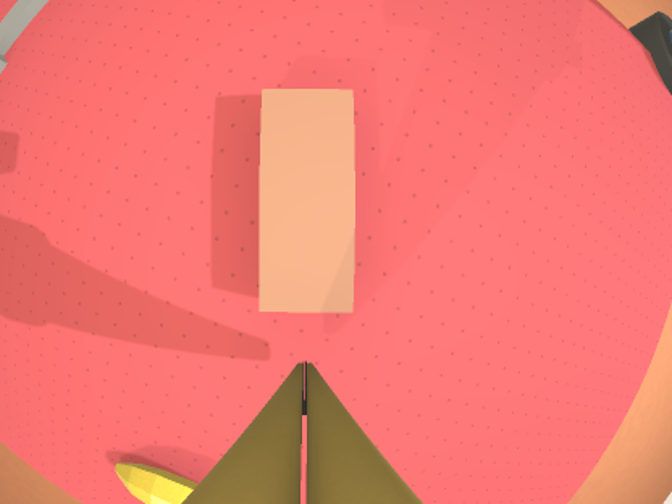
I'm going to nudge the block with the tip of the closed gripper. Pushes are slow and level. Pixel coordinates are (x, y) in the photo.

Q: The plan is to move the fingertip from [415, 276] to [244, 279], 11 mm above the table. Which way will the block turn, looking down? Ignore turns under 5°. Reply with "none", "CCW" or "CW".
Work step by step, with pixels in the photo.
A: In the photo, it goes mostly left.
The center of mass is at [307, 199].
The push's line passes below the center of mass.
Pushing left, below the center of mass, turns it clockwise.
Answer: CW
